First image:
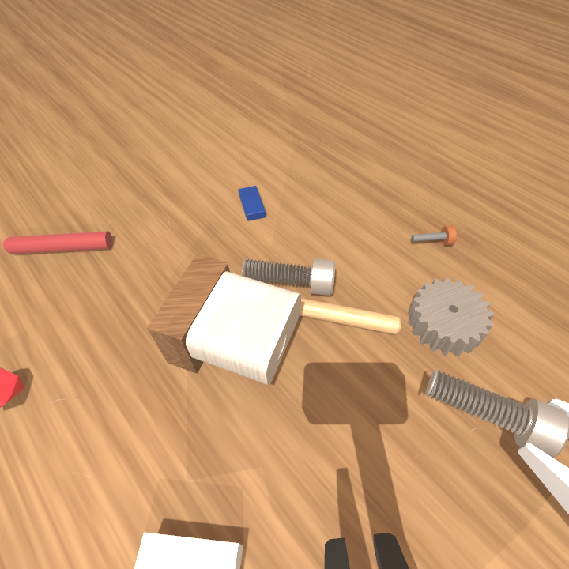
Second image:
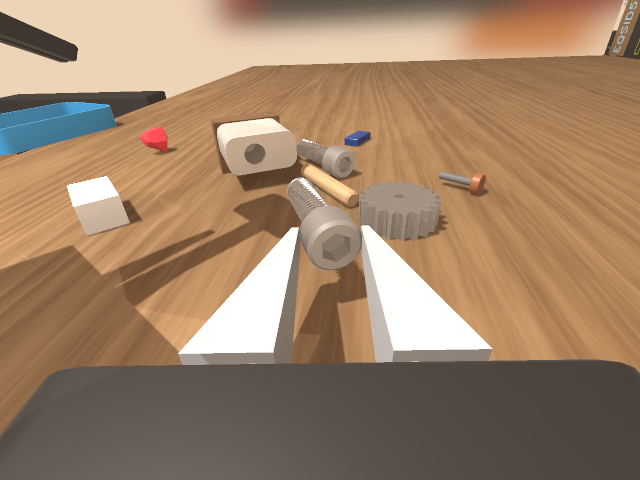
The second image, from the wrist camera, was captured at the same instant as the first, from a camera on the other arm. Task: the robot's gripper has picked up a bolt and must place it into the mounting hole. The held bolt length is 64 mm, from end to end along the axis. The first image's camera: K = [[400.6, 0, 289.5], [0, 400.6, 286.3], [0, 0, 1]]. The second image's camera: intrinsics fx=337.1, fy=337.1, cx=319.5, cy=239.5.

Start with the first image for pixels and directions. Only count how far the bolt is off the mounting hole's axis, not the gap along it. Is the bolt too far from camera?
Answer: Yes
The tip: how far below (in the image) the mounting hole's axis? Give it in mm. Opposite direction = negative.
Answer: -7.8
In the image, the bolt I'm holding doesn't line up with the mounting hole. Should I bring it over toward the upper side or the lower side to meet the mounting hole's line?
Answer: lower
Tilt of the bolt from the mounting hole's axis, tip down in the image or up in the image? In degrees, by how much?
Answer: up, 4°
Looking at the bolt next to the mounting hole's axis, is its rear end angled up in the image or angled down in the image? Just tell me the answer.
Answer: down
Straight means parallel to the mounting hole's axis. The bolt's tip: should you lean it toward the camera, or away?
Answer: toward
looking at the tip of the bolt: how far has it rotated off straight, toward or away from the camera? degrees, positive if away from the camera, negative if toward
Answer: +2°
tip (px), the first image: (430, 382)
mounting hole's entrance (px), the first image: (281, 346)
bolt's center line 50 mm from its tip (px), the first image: (528, 422)
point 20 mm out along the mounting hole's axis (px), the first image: (314, 358)
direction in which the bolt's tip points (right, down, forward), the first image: [-0.90, -0.35, 0.26]
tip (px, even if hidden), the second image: (299, 189)
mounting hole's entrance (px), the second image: (255, 154)
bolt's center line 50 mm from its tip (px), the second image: (326, 231)
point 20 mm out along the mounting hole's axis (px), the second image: (261, 162)
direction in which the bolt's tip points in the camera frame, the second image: [-0.29, -0.50, 0.82]
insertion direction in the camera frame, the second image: [-0.37, -0.49, 0.79]
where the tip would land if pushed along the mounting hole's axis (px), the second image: (264, 150)
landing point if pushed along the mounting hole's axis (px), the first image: (286, 334)
